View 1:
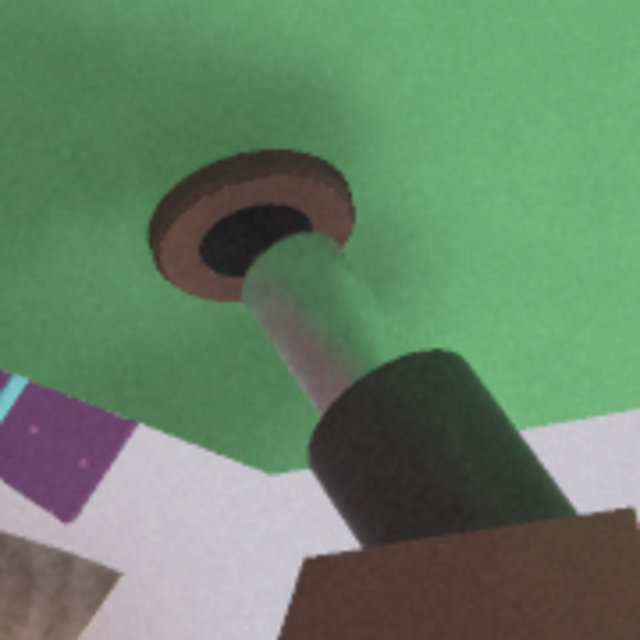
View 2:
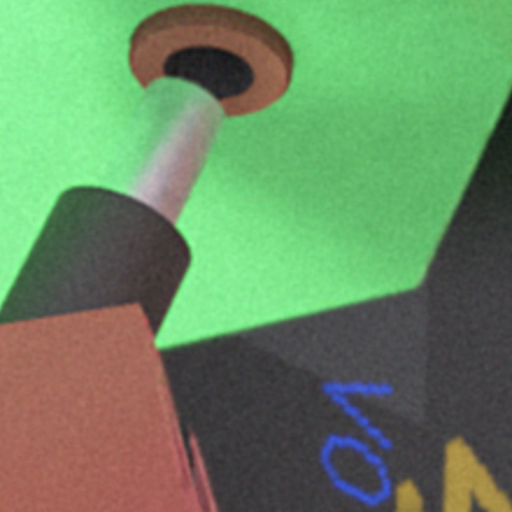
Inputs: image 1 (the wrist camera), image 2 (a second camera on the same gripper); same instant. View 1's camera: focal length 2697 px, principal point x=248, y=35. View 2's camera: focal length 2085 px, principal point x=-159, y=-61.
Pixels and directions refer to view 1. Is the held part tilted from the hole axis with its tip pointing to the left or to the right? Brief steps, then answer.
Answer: Tip at x=282, y=261
10 mm back along its center line: x=380, y=403
If it were straight, that would be at x=328, y=424
The difference has a component of 55.6 px to the right
At about 20.86 px/mm, that's 55.6 / 20.86 = 2.7 mm
Its back end leans asin(2.7 / 10) = 16° that way, so its tip points to the left
=> Left

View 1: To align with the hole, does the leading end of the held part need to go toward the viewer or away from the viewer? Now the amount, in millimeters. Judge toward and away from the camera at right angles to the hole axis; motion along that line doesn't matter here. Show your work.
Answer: View 1: tip at x=282, y=261, hole at x=256, y=240
View 2: tip at x=190, y=96, hole at x=208, y=72
Let g be the gap along the axis, d the offset away from view 1's camera, and s the offset to the right in view 1
s ≈ 1.0 mm
In view 1 it looks 1.4 mm out along the axis: 0.8 g + 0.6 d = 1.4
In view 2 it looks 1.7 mm out along the axis: 0.81 g - 0.58 d + 0.07 s = 1.7
Solving: g = 1.9 mm, d = -0.2 mm
=> Away, 0.2 mm

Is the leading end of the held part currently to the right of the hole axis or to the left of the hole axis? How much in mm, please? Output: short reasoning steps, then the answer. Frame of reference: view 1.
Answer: Tip at x=282, y=261, hole at x=256, y=240
Gap along the axis ≈ 1.9 mm
Pushed straight in, it lands at x=273, y=232
Its miss has a component of 19.1 px to the right
Scale that way ≈ 19.69 px/mm
Offset = 19.1 / 19.69 = 1.0 mm
=> Right, 1.0 mm
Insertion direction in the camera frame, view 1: [-0.21, -0.72, 0.66]
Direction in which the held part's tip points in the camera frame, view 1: [-0.46, -0.63, 0.63]
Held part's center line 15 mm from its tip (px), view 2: x=97, y=284
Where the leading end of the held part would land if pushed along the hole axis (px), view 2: x=193, y=73

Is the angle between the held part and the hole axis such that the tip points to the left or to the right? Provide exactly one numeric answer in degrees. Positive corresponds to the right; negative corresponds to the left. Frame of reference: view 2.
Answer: 15

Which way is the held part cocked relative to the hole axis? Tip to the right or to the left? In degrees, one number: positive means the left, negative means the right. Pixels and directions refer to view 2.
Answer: -15

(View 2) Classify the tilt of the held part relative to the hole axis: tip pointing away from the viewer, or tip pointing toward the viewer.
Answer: Toward
